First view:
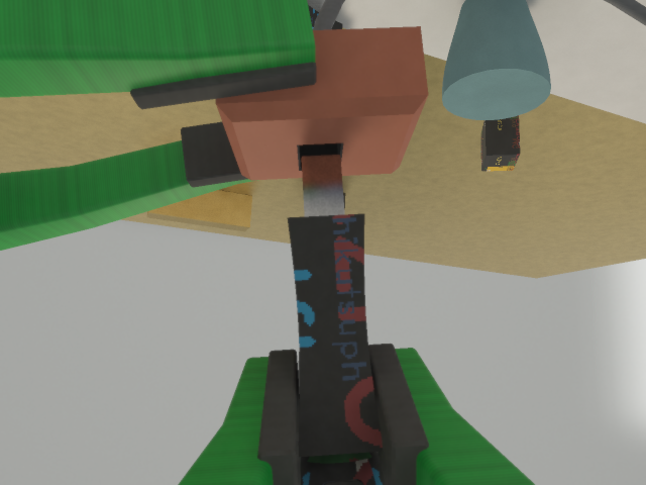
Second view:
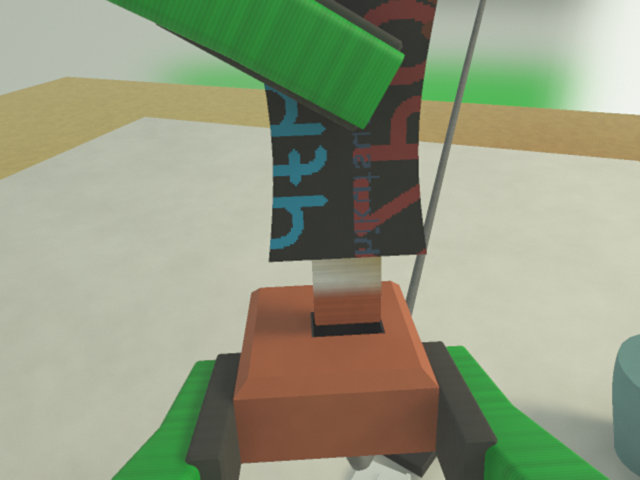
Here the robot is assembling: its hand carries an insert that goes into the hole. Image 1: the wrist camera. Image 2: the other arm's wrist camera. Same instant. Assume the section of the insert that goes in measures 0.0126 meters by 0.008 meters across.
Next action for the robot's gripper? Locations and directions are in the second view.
It's lined up and straight, so push it straight in.
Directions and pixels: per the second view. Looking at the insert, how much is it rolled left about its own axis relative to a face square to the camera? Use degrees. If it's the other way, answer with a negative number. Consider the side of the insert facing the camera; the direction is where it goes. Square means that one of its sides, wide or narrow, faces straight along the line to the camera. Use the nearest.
-4
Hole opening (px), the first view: (320, 157)
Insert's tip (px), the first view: (320, 166)
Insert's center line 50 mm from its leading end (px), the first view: (335, 409)
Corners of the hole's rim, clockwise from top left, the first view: (298, 145), (341, 143), (338, 168), (300, 170)
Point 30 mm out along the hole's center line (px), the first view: (328, 295)
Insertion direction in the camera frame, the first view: [-0.06, -0.97, 0.23]
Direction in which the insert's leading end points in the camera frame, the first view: [-0.06, -0.97, 0.23]
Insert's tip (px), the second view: (346, 313)
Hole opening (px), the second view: (346, 322)
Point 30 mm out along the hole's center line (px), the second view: (343, 175)
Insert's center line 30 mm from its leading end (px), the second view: (343, 164)
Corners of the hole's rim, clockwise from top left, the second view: (312, 313), (376, 309), (383, 332), (313, 336)
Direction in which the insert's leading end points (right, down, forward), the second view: [0.03, 0.92, 0.39]
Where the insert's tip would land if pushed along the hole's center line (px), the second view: (346, 322)
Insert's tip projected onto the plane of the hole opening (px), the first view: (320, 157)
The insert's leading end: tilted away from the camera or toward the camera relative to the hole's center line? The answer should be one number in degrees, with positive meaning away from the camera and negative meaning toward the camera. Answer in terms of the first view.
0
